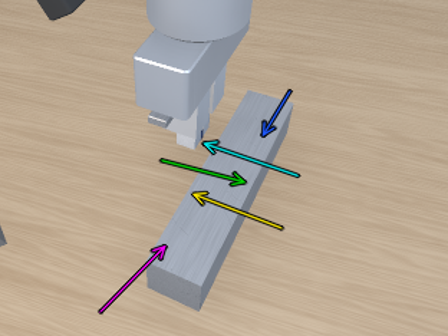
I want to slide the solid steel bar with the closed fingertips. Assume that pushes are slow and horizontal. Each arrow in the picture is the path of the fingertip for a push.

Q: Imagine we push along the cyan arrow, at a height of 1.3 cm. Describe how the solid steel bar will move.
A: It slides, and turns counterclockwise by about 35° (seen from above).
